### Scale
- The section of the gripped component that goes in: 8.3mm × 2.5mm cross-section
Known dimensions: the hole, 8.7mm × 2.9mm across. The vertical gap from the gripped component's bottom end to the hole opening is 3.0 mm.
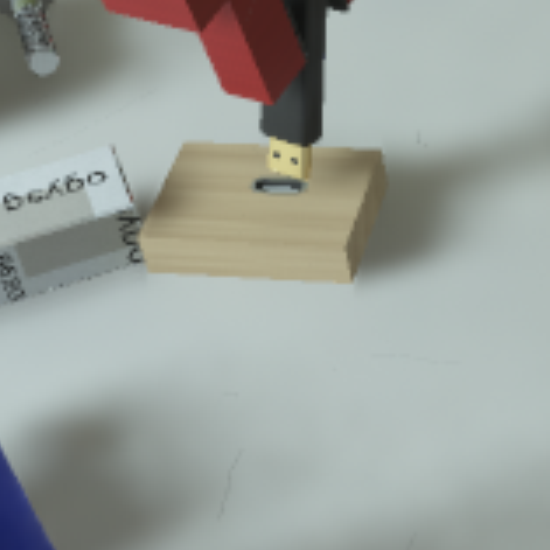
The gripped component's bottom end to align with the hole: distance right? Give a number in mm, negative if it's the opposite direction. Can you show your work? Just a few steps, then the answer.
Leading end at (289, 173), hole at (279, 185)
Gap along the axis ≈ 3.0 mm
Pushed straight in, it lands at (292, 186)
Its miss has a component of 12.6 px right
Scale that way ≈ 5.78 px/mm
Offset = 12.6 / 5.78 = 2.2 mm
Answer: -2.2

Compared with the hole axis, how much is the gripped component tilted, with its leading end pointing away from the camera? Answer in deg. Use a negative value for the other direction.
-11

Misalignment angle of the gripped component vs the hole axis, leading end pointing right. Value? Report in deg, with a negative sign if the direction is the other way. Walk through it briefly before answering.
Leading end at (289, 173)
30 mm back along its center line: (294, 5)
If it were straight, that would be at (256, 25)
The difference has a component of 42.6 px right
At about 6.18 px/mm, that's 42.6 / 6.18 = 6.9 mm
Its top leans asin(6.9 / 30) = 13° that way, so its leading end points left
Answer: -13
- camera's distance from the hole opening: 32.9 cm
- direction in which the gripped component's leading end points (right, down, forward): [-0.07, 0.84, 0.54]
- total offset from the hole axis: 2.5 mm
